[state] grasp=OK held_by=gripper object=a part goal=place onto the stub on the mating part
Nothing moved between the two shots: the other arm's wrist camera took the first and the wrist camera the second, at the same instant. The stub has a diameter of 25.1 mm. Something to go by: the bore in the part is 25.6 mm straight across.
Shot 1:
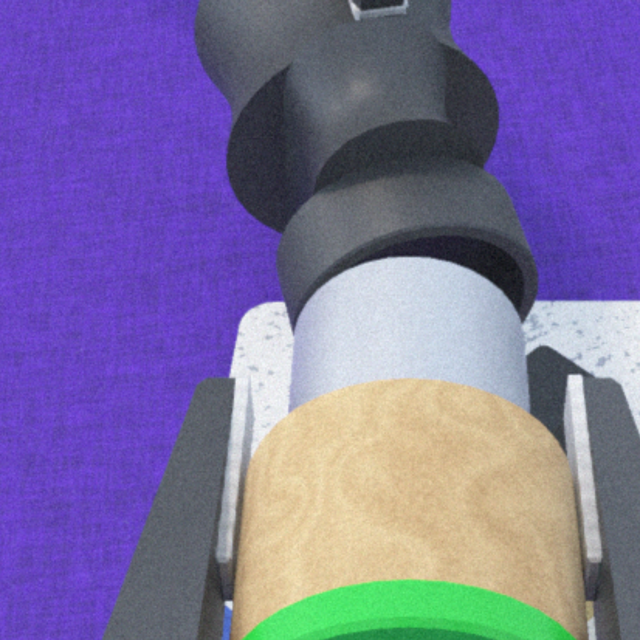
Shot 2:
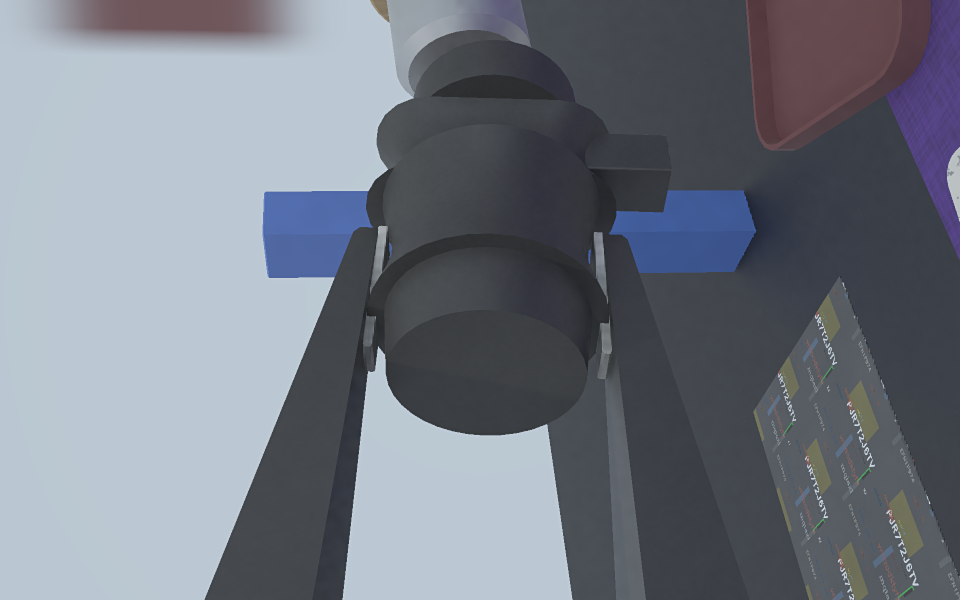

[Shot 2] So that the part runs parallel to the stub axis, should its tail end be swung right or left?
right

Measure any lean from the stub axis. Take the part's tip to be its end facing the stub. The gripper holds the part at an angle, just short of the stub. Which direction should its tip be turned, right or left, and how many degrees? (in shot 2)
Left, 8 degrees

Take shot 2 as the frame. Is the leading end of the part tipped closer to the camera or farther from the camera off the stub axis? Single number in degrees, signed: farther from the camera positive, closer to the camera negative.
16

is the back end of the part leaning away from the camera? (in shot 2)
no

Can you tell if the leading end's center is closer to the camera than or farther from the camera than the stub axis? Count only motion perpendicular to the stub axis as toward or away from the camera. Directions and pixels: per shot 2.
farther

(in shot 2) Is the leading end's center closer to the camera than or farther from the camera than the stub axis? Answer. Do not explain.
farther
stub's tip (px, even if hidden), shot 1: (409, 335)
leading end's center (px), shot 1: (417, 312)
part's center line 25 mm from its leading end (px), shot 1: (368, 159)
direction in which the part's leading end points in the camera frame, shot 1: [0.24, 0.81, -0.53]
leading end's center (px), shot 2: (494, 109)
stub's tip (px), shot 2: (465, 71)
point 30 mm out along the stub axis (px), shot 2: (490, 208)
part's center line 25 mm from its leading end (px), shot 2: (491, 202)
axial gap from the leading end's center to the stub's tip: 8.5 mm
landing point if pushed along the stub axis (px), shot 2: (487, 73)
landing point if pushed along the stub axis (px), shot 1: (418, 362)
